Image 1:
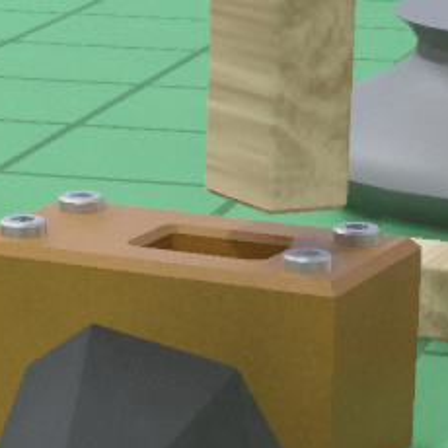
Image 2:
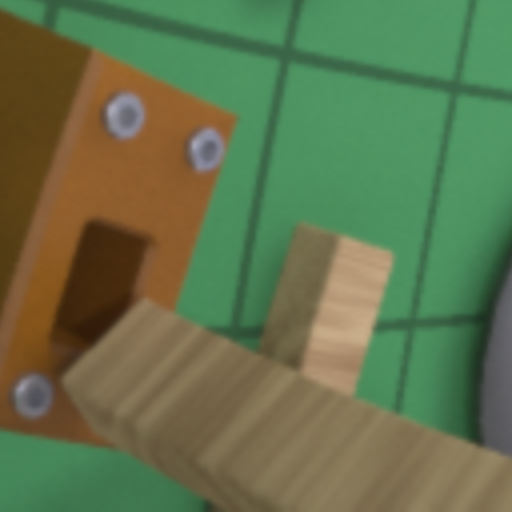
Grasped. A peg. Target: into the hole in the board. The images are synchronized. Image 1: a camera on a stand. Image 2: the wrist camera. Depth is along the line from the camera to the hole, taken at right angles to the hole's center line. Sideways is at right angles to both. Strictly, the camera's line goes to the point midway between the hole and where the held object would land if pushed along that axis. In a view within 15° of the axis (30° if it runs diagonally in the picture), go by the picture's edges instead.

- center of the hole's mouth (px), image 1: (214, 241)
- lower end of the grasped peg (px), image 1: (274, 201)
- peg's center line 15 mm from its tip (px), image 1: (280, 54)
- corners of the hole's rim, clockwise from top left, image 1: (130, 243), (172, 224), (297, 239), (258, 259)
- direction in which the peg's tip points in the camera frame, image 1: [-0.02, 0.92, 0.39]
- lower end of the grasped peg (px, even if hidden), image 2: (117, 364)
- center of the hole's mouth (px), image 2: (103, 293)
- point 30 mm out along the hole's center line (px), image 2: (297, 394)
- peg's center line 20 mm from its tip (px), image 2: (250, 436)
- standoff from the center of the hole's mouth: 4.9 mm
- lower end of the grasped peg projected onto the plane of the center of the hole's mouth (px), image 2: (90, 348)
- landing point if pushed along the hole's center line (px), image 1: (273, 247)
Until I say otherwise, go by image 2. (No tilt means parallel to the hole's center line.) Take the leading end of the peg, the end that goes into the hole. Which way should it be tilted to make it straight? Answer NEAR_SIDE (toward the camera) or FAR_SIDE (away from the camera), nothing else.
FAR_SIDE
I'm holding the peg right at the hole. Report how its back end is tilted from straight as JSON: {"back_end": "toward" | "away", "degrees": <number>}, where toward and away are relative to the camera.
{"back_end": "away", "degrees": 2.0}
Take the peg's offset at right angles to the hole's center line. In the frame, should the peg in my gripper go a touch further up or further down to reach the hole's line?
up
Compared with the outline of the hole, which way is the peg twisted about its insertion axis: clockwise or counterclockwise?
It's twisted clockwise.
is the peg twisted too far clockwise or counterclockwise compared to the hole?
clockwise
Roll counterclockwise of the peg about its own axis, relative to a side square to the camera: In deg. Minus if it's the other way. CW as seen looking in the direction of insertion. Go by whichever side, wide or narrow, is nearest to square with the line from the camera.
-22.9
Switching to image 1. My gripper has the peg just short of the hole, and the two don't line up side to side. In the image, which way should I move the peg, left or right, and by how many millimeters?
Left, 6.4 mm
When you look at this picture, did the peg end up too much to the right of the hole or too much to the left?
right
